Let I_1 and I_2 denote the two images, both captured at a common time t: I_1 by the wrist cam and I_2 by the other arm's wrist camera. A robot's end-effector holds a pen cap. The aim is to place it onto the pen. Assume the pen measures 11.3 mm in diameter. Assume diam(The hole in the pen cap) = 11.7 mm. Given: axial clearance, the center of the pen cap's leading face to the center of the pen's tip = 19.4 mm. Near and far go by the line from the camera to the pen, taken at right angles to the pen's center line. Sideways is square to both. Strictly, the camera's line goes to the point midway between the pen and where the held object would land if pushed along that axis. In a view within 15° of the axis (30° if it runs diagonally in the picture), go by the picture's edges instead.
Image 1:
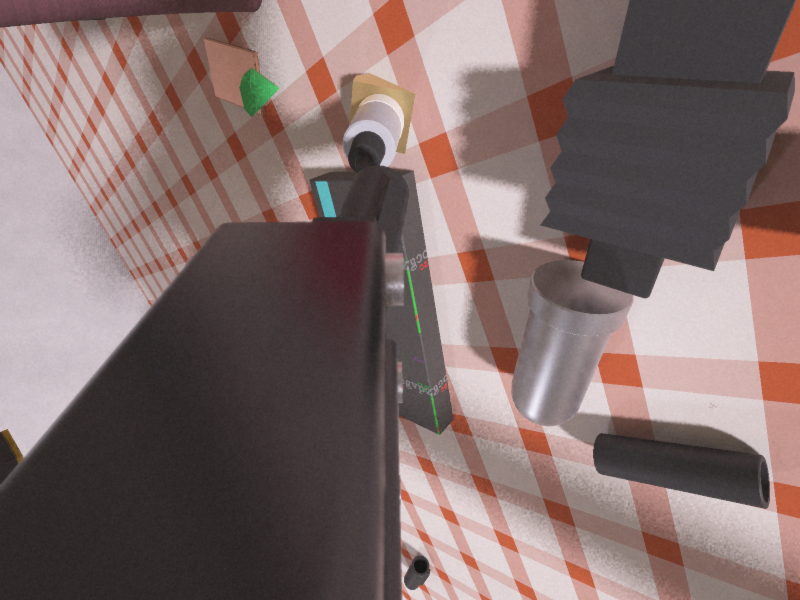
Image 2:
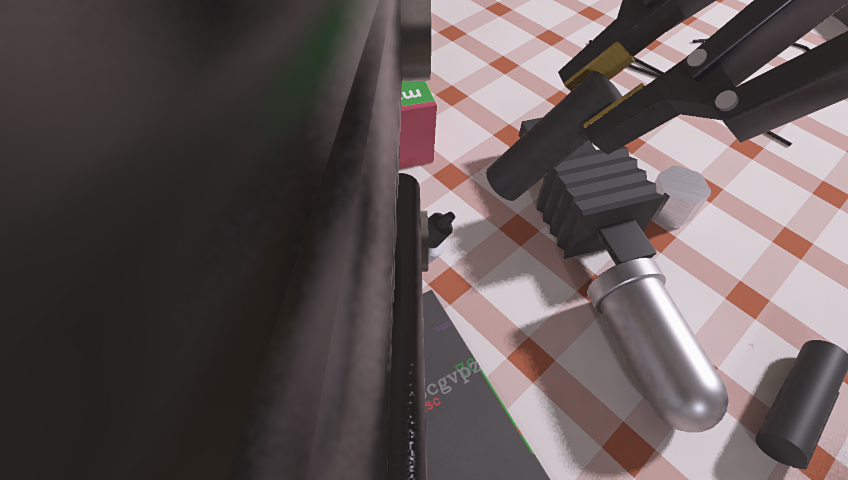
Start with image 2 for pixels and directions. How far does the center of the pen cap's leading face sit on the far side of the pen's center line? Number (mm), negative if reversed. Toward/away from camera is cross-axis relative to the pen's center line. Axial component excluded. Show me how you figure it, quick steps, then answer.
Image 2: leading end at [501, 183], pen at [451, 215]
Image 1: leading end at [380, 192], pen at [360, 168]
Let g be the gap along the axis, d the offset away from image 2's camera, and s the offset downward in image 2
s ≈ 3.4 mm
In image 2 it looks 21.0 mm out along the axis: 0.81 g + 0.58 d - 0.01 s = 21.0
In image 1 it looks 3.3 mm out along the axis: 0.47 g - 0.79 d + 0.38 s = 3.3
Solving: g = 19.5 mm, d = 9.1 mm
Final answer: +9.1
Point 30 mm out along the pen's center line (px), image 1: [338, 223]
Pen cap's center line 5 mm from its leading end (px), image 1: [377, 202]
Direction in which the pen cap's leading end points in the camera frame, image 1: [0.11, -0.68, 0.72]
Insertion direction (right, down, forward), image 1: [0.11, -0.68, 0.72]
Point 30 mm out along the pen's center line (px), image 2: [506, 166]
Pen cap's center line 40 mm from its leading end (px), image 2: [588, 108]
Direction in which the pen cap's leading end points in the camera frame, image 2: [-0.57, 0.51, 0.64]
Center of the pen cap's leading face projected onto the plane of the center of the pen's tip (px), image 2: [467, 212]
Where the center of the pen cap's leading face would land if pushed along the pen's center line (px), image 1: [389, 160]

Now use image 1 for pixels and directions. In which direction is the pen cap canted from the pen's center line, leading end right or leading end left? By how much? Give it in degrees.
0°
